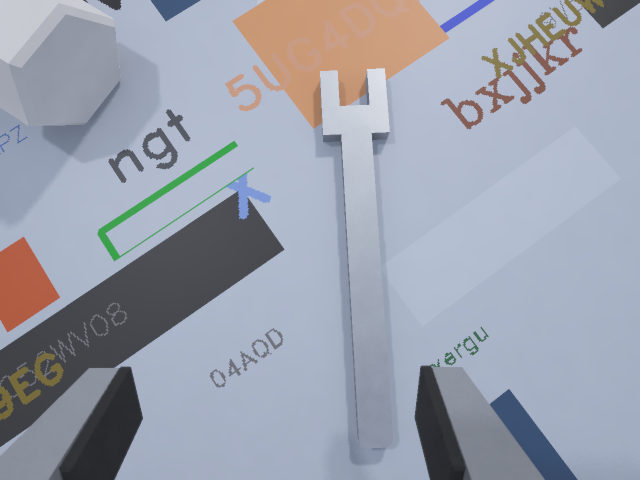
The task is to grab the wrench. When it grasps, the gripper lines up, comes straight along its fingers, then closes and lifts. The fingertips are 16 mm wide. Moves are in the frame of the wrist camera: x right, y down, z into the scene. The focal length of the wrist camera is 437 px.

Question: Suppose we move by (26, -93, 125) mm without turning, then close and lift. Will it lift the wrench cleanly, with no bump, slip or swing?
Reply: No.

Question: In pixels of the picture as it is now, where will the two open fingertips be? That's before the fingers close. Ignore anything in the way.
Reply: (290, 126) and (413, 125)

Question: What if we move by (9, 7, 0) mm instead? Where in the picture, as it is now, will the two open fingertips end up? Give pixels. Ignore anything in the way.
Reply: (179, 423) and (458, 422)

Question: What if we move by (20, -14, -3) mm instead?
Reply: (223, 335) and (511, 334)

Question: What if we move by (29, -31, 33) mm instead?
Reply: (278, 251) and (486, 250)

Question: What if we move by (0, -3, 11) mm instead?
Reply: (155, 365) and (405, 365)
